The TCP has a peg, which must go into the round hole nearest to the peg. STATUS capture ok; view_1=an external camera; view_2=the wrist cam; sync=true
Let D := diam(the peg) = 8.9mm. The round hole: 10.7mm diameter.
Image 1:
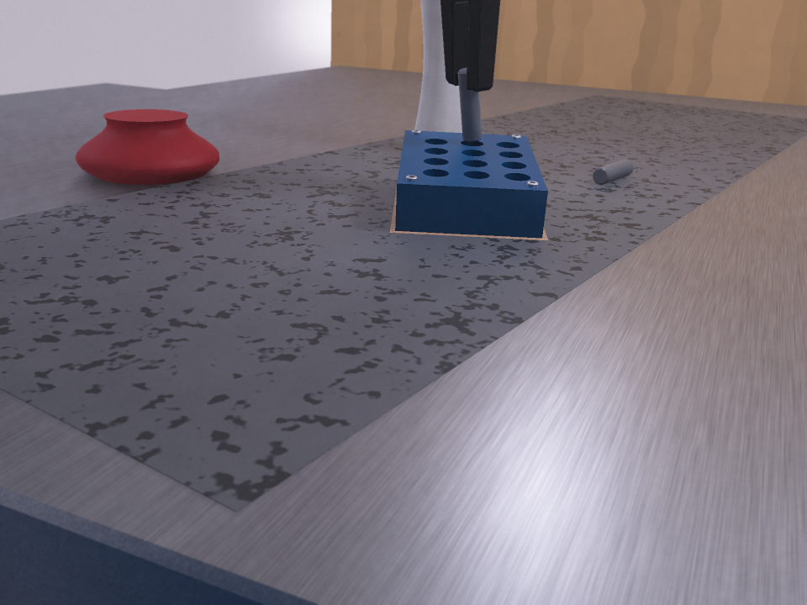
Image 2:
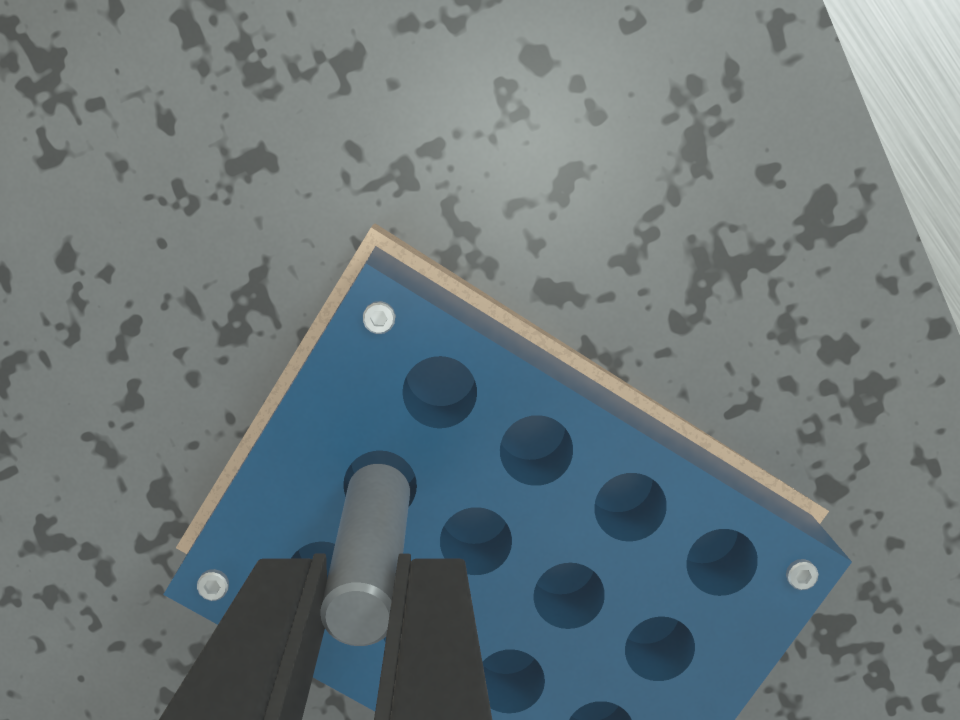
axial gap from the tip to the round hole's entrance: 1.8 mm
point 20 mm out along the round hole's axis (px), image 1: (475, 99)
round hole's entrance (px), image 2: (380, 485)
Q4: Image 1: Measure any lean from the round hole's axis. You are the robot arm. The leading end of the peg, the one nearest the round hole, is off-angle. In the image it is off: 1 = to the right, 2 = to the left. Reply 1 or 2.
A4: 1
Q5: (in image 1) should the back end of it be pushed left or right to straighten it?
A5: right
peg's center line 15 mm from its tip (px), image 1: (470, 107)
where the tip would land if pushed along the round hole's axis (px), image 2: (380, 485)
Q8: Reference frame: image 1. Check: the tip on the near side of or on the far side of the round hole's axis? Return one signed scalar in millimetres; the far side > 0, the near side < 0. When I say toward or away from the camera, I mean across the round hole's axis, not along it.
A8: 0.0
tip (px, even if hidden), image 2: (379, 489)
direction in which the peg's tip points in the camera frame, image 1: [0.11, 0.87, 0.48]
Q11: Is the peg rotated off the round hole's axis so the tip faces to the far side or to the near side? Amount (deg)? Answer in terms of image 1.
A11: 4° to the far side
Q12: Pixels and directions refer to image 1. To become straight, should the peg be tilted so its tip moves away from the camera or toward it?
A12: It should be tilted so its tip moves toward the camera.
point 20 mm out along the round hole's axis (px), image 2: (370, 537)
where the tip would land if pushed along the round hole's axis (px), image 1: (472, 143)
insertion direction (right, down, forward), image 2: [-0.02, -0.22, 0.97]
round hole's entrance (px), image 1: (472, 143)
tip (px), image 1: (472, 139)
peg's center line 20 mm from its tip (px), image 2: (366, 564)
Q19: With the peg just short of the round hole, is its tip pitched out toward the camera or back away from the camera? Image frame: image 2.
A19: Out toward the camera
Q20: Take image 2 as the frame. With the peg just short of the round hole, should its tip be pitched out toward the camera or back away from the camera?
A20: Back away from the camera
